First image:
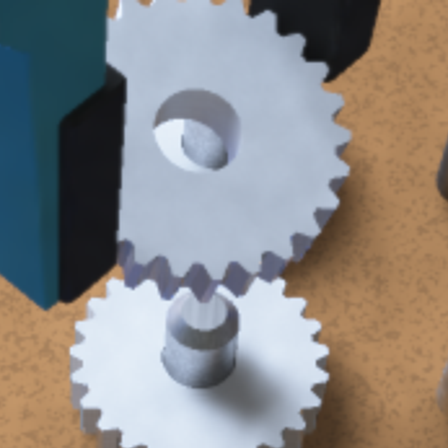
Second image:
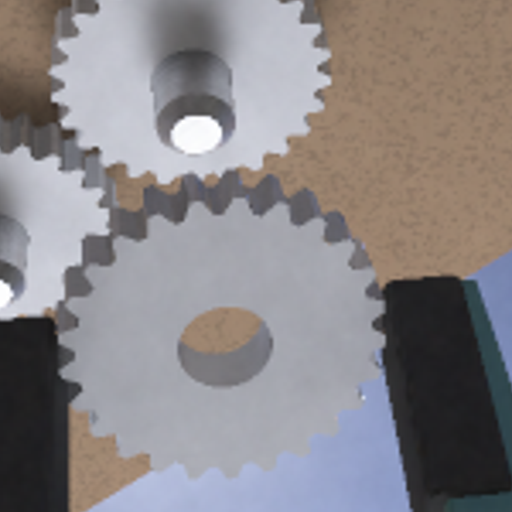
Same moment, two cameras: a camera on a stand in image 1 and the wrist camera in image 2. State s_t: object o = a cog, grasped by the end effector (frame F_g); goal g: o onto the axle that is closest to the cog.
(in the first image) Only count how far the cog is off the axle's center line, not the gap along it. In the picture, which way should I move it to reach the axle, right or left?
right

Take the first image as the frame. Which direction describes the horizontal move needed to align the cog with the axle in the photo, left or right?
Right

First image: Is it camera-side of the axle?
No.

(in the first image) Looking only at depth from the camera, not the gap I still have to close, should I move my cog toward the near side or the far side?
Toward the near side.

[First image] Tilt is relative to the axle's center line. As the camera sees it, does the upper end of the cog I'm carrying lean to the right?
Yes

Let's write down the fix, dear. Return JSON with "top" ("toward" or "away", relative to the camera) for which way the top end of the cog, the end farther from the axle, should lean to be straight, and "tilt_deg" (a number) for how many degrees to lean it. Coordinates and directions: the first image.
{"top": "away", "tilt_deg": 13}

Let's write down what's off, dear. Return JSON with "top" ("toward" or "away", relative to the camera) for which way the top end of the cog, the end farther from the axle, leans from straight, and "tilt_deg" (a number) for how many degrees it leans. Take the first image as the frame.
{"top": "toward", "tilt_deg": 13}
